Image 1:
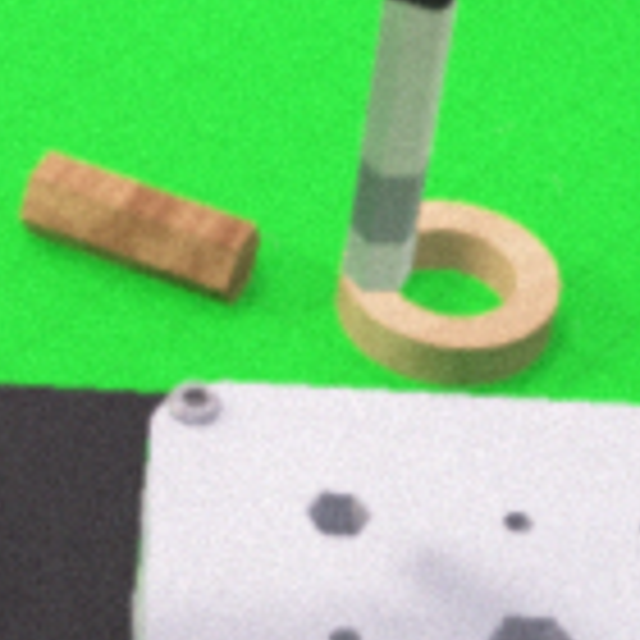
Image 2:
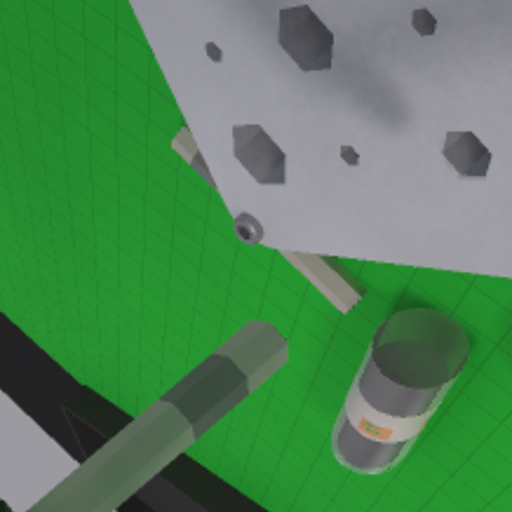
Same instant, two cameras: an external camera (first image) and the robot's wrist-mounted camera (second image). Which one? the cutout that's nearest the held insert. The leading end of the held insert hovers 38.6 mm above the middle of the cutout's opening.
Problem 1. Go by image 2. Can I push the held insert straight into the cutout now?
No. Roll the held insert 5° clockwise, as seen from its back end. Shift the held insert 0.7 mm up in the image and 0.6 mm toward the camera. Then push it straight in.
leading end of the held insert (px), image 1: (375, 273)
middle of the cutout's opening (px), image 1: (338, 512)
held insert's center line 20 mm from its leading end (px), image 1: (396, 143)
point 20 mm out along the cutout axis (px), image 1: (357, 396)
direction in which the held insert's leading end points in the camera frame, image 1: [-0.08, 0.75, 0.65]
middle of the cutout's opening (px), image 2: (464, 155)
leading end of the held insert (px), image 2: (271, 339)
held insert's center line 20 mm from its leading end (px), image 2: (166, 428)
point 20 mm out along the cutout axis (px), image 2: (363, 247)
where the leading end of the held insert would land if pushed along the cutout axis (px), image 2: (465, 161)
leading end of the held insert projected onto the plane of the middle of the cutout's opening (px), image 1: (339, 506)
